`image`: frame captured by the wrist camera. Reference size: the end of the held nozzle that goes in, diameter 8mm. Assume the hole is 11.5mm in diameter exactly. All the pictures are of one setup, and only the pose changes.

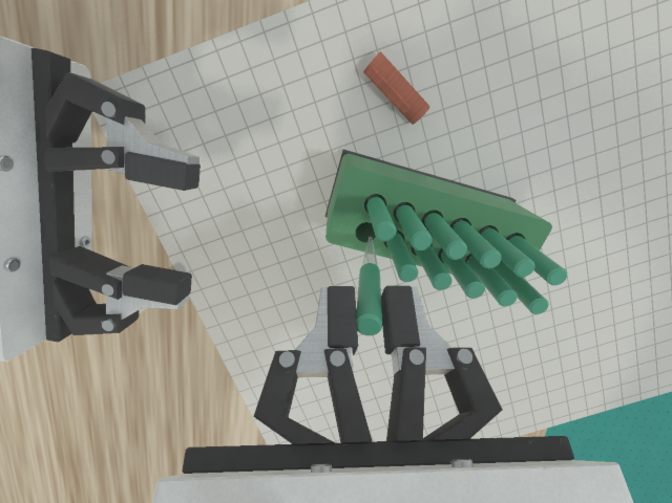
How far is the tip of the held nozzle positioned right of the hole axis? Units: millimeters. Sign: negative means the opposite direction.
2
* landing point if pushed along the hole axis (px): (370, 237)
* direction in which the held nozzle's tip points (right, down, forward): [0.10, -0.41, 0.91]

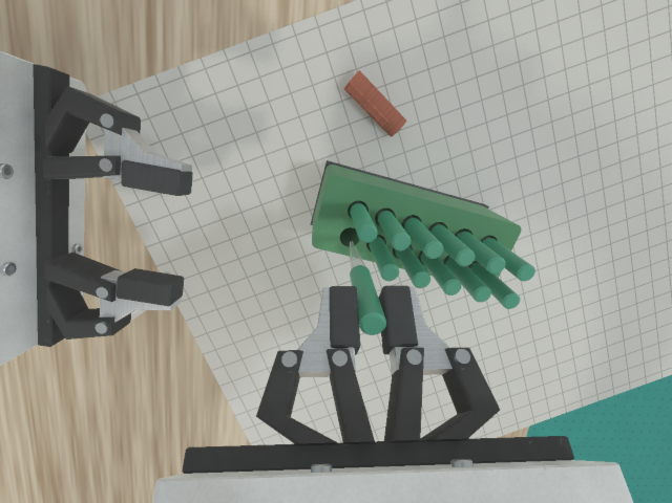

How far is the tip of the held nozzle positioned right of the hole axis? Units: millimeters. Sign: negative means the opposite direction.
0
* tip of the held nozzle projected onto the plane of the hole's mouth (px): (349, 237)
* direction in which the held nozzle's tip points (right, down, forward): [-0.05, -0.37, 0.93]

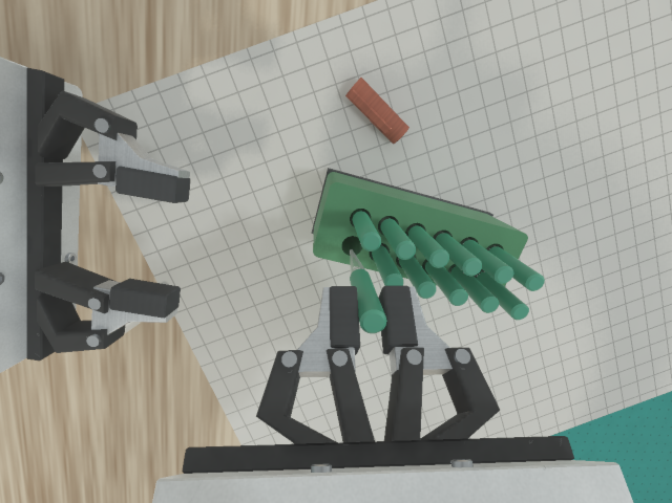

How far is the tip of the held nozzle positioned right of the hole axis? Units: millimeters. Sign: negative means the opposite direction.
-1
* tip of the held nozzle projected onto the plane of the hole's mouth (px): (350, 249)
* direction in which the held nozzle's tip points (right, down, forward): [-0.05, -0.30, 0.95]

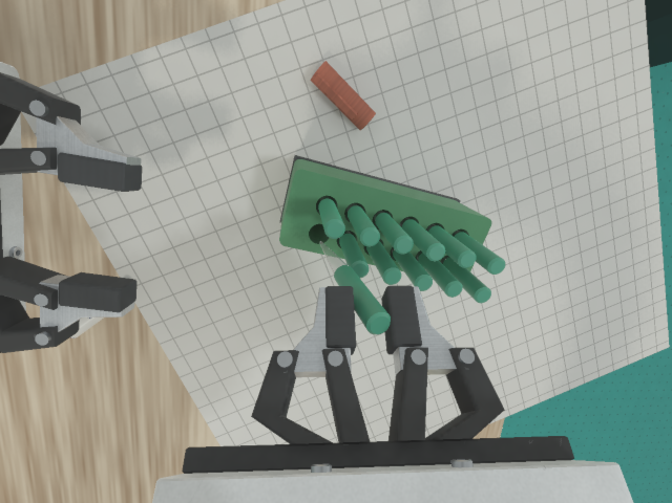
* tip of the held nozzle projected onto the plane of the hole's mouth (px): (320, 238)
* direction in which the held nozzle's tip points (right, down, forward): [-0.29, -0.37, 0.88]

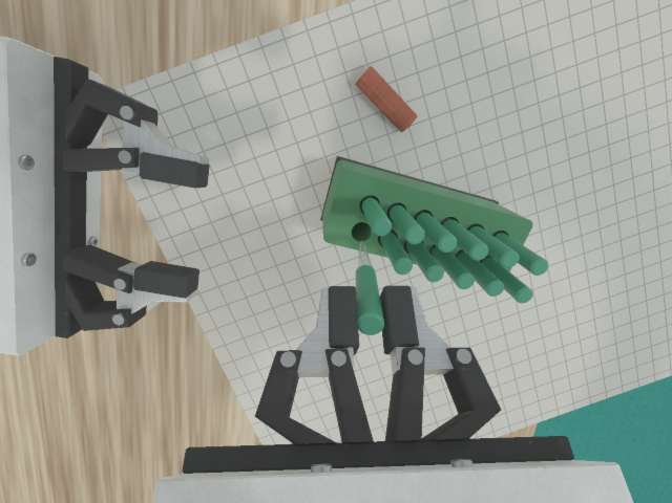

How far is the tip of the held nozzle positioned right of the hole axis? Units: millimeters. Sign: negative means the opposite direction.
-1
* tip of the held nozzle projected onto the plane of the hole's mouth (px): (360, 236)
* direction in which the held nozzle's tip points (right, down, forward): [0.04, -0.37, 0.93]

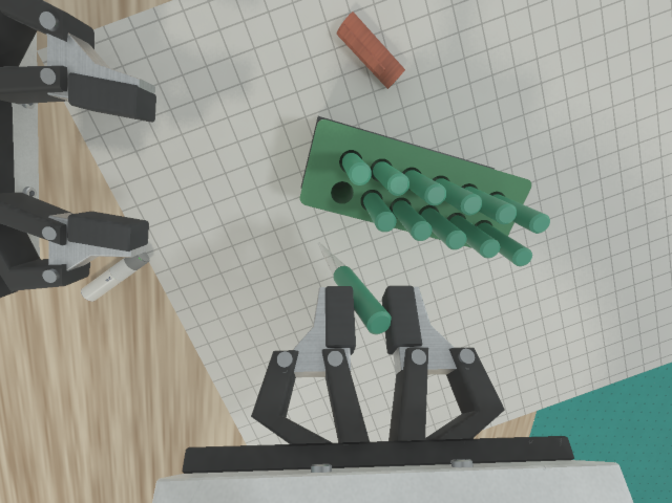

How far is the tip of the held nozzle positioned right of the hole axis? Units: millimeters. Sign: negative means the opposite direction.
-15
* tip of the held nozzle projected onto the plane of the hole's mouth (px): (319, 242)
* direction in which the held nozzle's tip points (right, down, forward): [-0.30, -0.36, 0.89]

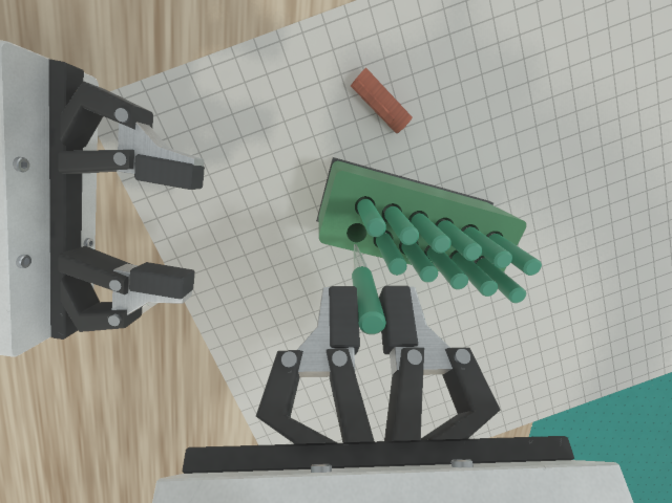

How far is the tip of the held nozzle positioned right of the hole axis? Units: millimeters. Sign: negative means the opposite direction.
-3
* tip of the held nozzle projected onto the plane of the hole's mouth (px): (353, 238)
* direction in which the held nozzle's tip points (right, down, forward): [-0.02, -0.35, 0.94]

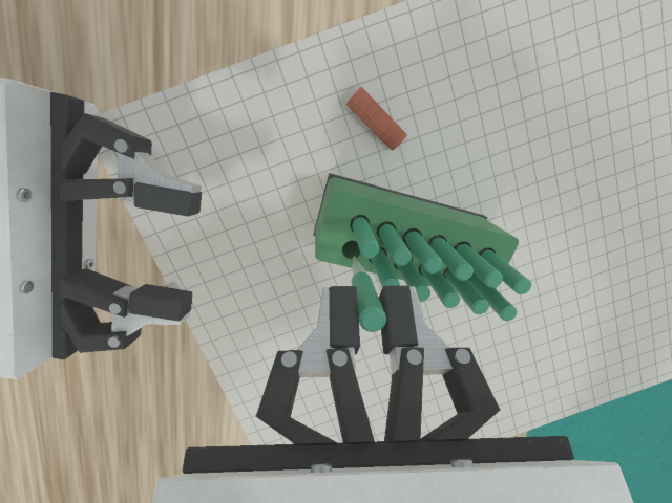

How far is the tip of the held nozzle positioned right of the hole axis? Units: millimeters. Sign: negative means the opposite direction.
0
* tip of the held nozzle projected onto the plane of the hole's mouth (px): (352, 249)
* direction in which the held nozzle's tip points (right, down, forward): [-0.02, -0.24, 0.97]
